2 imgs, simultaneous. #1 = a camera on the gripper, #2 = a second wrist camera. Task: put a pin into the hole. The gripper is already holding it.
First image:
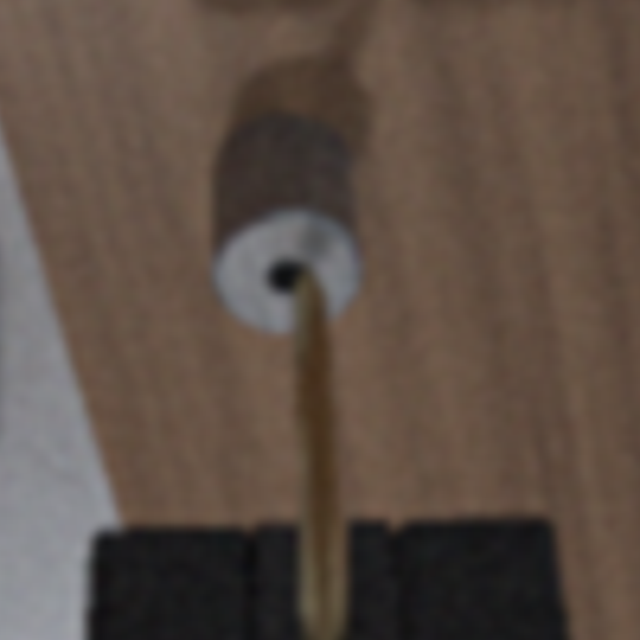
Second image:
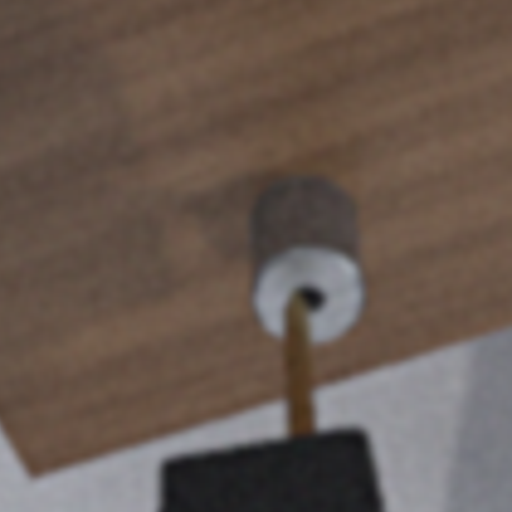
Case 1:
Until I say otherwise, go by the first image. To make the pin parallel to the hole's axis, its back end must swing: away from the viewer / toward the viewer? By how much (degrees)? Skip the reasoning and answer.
0°
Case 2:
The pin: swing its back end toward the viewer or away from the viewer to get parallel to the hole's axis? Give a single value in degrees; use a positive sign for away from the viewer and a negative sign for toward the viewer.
0
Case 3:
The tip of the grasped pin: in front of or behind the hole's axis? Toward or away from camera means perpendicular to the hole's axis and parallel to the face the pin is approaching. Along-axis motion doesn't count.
In front
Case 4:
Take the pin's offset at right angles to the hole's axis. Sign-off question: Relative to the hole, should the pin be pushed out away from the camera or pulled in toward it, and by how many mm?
Out away from the camera, 0.8 mm
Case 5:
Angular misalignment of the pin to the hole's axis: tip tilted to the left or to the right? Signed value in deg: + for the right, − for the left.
0
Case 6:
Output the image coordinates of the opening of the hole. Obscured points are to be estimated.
(286, 276)
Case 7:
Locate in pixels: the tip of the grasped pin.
(309, 266)
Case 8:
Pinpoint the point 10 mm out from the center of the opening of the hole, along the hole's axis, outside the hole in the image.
(290, 387)
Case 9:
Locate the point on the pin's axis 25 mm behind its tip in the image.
(321, 568)
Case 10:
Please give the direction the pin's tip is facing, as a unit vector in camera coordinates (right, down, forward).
[-0.03, -0.57, 0.82]
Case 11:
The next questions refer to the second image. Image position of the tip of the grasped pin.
(294, 289)
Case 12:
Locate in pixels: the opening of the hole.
(308, 299)
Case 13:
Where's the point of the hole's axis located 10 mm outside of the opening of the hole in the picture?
(313, 383)
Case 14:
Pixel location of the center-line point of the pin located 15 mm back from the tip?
(301, 418)
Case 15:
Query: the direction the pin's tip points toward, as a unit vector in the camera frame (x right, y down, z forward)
[-0.03, -0.57, 0.82]
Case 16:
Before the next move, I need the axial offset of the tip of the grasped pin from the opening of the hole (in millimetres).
0.2 mm
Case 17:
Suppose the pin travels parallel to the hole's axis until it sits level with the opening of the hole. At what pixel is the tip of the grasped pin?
(294, 288)
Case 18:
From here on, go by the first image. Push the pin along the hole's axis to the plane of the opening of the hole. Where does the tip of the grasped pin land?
(308, 264)
